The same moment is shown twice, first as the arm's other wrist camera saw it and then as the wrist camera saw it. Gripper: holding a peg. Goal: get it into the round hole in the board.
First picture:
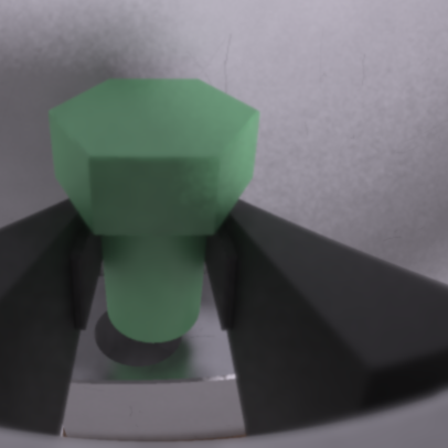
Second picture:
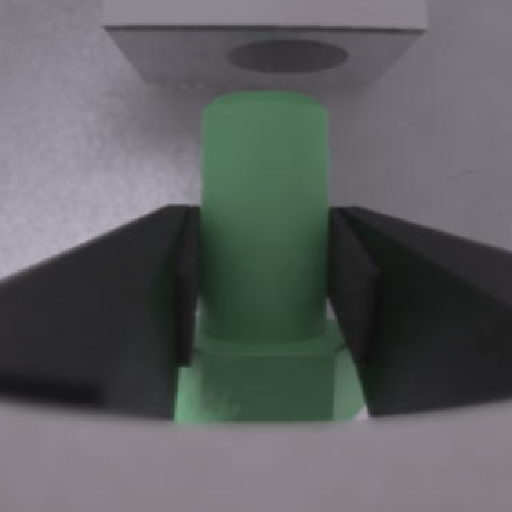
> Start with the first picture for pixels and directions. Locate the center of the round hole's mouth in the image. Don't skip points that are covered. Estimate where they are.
(138, 331)
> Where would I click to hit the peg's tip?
(153, 311)
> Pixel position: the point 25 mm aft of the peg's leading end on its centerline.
(153, 243)
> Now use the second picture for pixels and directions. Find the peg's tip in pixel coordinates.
(265, 102)
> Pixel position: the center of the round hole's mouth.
(287, 58)
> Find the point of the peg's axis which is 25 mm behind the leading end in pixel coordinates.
(264, 236)
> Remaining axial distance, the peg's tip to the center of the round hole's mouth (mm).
8.6 mm
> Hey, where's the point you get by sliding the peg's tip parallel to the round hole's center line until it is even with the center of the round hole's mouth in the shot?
(265, 58)
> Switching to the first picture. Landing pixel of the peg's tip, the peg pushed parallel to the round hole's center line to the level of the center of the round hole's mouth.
(153, 330)
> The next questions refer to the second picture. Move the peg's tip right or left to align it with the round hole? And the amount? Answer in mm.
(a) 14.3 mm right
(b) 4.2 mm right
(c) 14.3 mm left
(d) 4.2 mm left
b
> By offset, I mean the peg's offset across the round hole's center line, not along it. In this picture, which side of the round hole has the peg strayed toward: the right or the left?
It has strayed toward the left.
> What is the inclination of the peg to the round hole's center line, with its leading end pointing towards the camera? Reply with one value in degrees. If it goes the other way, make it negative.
0
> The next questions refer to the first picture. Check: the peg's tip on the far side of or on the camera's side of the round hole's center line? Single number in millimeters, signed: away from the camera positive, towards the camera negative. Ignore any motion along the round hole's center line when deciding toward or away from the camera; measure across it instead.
0.3
